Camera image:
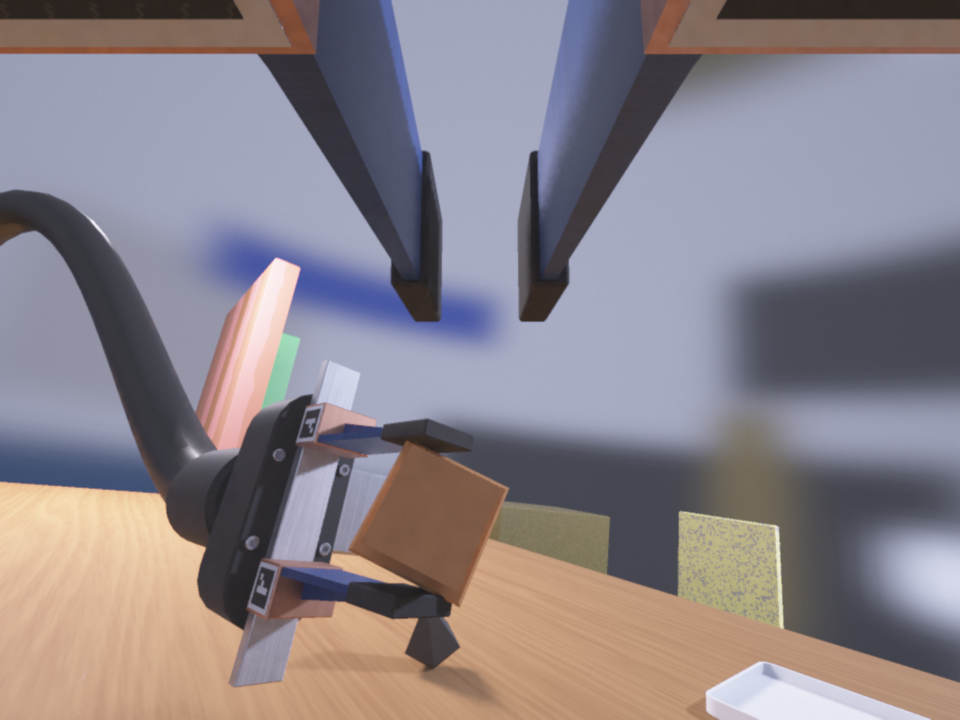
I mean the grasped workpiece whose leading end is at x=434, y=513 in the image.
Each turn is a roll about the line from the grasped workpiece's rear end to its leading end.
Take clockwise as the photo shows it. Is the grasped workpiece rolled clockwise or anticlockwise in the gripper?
Clockwise
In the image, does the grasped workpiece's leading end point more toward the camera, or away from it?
Toward
